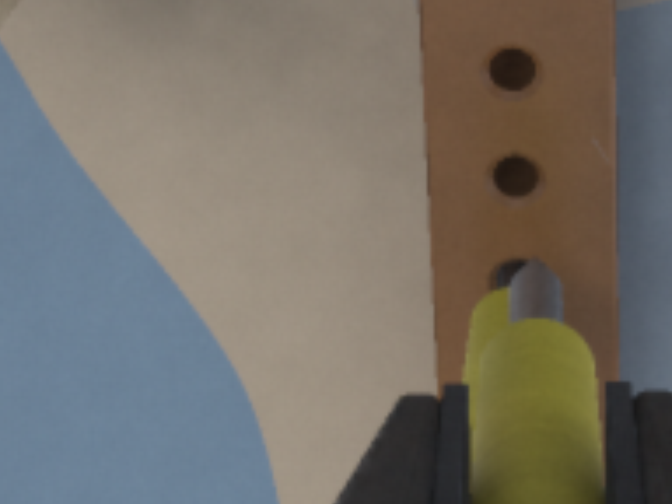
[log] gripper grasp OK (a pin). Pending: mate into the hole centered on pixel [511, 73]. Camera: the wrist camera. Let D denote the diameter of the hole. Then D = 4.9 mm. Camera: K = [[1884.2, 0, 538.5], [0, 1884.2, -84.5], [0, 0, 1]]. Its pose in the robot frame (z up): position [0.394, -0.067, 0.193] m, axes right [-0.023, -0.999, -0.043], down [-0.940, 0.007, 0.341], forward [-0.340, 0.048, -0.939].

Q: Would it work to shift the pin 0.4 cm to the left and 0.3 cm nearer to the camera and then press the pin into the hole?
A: No. Swing the pin's rear end 2° to the left and 8° further from the camera, pivoting on its tip. Then make that move, and push it straight in.

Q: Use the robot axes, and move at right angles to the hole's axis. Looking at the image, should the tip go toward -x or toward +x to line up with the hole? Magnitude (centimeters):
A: 0.4 cm +x

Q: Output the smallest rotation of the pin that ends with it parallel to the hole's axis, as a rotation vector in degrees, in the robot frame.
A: [-3, -8, 0]

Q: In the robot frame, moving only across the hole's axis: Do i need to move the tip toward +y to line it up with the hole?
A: yes

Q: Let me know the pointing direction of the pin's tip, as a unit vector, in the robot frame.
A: [-0.14, 0.05, -0.99]

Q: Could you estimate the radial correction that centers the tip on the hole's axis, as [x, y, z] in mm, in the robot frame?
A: [3.9, 3.7, 0.0]

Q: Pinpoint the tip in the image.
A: (535, 260)

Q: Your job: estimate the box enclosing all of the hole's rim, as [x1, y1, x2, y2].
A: [488, 51, 535, 94]

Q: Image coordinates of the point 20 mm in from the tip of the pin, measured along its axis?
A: (536, 359)

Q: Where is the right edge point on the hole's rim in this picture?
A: (535, 75)

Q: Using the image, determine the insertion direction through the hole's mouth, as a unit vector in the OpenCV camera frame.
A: [0.04, -0.34, 0.94]

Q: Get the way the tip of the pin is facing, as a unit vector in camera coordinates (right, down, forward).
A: [-0.01, -0.21, 0.98]

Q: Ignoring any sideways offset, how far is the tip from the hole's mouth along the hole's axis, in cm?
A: 3.1 cm

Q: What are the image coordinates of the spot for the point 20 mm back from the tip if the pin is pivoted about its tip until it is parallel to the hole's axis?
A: (523, 391)

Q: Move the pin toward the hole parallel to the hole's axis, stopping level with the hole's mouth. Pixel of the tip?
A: (548, 107)
